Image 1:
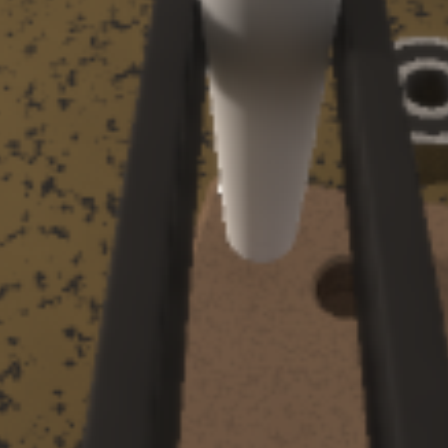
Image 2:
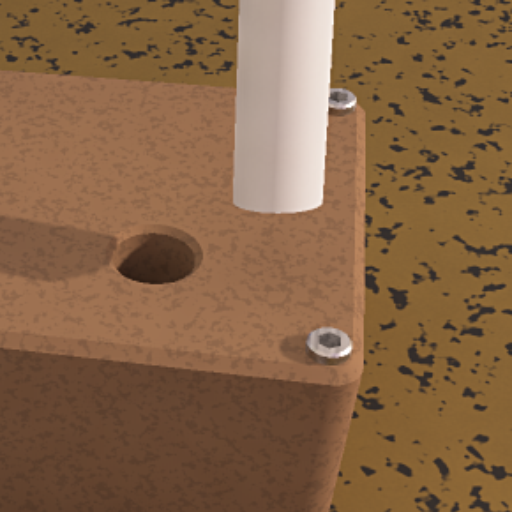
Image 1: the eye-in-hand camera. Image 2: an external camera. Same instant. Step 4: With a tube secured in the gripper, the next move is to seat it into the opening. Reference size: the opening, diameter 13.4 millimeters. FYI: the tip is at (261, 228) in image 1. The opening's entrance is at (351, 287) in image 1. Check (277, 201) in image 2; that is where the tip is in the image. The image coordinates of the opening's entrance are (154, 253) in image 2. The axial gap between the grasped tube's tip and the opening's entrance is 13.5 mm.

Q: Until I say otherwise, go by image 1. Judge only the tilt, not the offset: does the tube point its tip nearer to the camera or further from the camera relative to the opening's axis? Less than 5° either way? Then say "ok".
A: Further
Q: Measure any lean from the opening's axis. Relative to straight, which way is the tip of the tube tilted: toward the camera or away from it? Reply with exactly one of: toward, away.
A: away
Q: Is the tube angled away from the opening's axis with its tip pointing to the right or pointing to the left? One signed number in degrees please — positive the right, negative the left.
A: -2
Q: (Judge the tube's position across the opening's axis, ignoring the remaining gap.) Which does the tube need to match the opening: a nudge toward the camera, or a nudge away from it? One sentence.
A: It needs a nudge toward the camera.
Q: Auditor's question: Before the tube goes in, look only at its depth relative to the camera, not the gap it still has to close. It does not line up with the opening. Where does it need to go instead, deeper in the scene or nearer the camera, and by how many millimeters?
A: Nearer the camera, 4 mm
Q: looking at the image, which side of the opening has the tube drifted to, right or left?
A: left
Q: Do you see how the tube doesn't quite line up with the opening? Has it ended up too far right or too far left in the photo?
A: It's ended up too far left.
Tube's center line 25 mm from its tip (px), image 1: (262, 195)
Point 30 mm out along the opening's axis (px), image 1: (361, 200)
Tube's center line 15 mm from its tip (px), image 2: (281, 101)
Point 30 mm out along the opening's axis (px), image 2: (167, 90)
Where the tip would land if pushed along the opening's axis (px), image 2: (266, 270)
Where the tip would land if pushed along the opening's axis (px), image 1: (262, 265)
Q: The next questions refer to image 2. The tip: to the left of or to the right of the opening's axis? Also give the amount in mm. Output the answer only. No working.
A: 18 mm right
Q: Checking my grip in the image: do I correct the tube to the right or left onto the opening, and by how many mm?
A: Left, 18 mm
